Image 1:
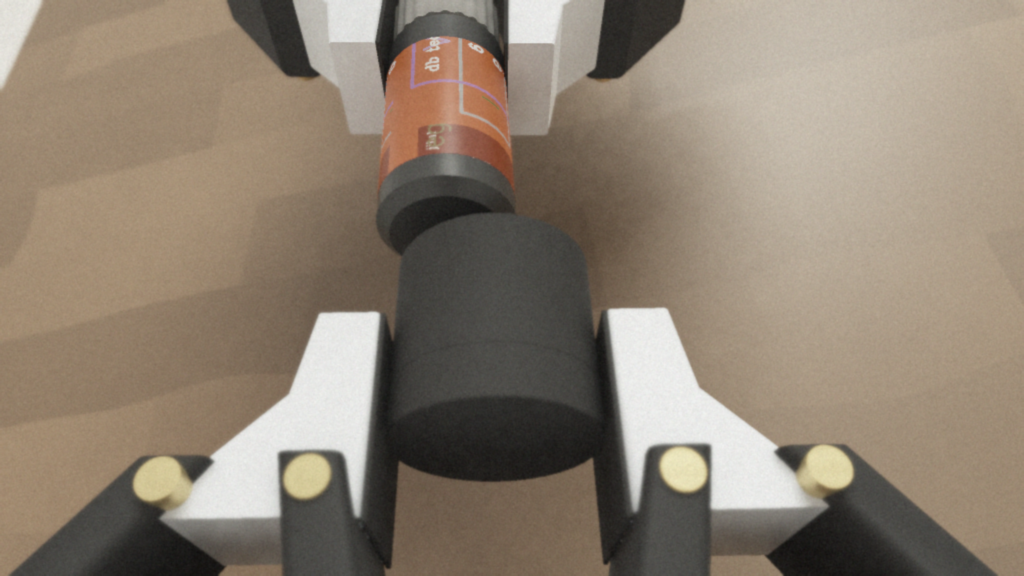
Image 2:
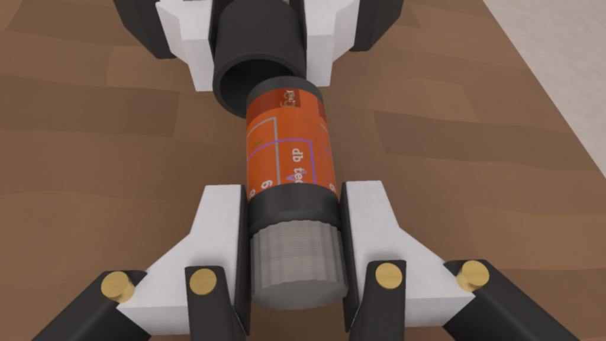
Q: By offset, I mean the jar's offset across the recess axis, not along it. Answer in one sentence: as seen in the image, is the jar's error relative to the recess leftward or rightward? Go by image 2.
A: Its error is rightward.

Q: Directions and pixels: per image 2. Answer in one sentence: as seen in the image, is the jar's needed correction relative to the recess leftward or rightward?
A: Its needed correction is leftward.

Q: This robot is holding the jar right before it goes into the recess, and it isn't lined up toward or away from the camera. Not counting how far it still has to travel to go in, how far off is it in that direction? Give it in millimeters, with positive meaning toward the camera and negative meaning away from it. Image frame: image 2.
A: +2 mm

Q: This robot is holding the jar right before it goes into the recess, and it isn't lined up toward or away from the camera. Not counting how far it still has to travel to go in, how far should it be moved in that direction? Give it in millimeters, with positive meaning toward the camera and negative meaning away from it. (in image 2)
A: -2 mm

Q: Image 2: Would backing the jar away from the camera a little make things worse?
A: No

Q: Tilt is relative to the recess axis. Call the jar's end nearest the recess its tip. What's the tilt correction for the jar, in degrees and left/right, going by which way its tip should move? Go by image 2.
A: 2° right

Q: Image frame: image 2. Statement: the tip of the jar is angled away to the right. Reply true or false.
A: false
